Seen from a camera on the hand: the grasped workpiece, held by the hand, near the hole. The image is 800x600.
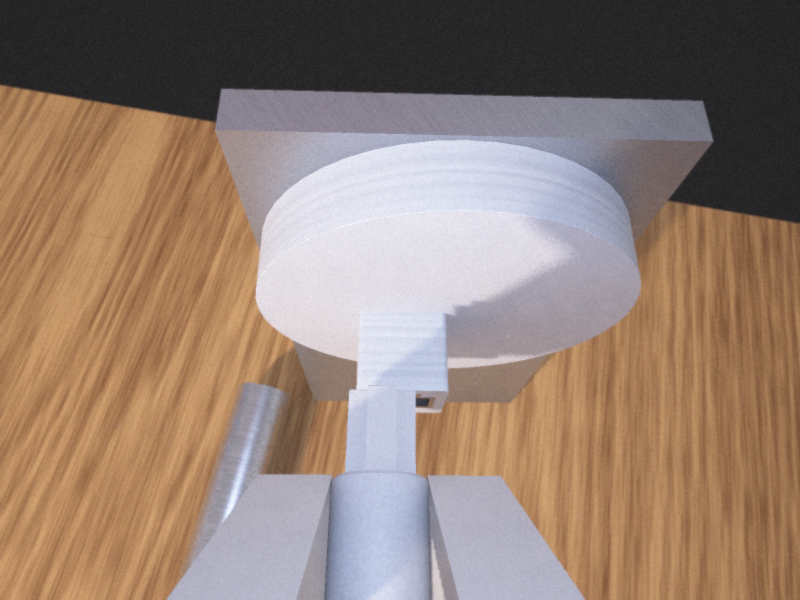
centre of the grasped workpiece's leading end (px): (382, 396)
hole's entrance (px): (401, 402)
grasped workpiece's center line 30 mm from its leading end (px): (378, 577)
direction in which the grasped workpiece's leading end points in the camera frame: [0.01, -0.87, 0.50]

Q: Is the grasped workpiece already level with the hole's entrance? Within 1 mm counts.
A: no
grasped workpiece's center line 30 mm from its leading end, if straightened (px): (379, 578)
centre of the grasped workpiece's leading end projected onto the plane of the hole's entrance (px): (382, 367)

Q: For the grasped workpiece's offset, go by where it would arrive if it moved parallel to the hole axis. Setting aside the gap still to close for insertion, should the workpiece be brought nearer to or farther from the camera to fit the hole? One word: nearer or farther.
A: farther

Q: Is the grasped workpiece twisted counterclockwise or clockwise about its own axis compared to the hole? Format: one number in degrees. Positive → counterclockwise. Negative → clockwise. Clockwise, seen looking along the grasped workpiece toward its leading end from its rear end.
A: 0.0

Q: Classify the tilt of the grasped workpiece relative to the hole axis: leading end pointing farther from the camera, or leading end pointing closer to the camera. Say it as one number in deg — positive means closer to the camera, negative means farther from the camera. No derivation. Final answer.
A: -5.5

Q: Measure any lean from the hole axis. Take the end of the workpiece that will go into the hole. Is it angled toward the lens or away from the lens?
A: Away from the lens

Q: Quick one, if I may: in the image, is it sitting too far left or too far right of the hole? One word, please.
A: left

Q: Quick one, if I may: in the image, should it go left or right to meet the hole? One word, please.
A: right
